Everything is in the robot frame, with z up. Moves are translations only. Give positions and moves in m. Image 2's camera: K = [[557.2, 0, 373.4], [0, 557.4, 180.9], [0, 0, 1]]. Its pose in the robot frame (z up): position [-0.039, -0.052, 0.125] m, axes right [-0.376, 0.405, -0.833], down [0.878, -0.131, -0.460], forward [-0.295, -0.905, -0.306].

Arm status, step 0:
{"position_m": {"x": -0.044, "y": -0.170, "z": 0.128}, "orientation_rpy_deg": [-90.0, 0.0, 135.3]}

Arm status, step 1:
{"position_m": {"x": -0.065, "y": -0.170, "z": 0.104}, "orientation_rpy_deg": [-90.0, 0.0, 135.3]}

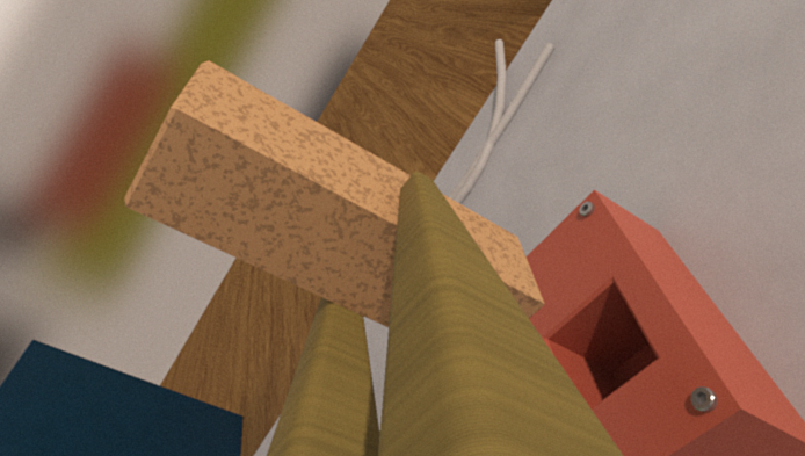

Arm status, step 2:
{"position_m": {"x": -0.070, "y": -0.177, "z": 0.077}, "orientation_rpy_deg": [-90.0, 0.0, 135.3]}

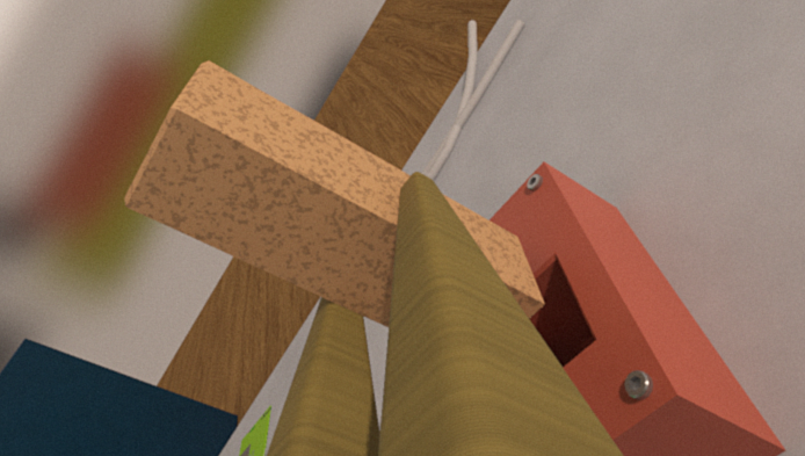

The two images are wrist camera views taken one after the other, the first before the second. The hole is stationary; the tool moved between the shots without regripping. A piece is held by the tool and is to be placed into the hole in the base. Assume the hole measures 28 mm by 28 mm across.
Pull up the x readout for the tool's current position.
-0.070

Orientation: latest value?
[-90.0, 0.0, 135.3]
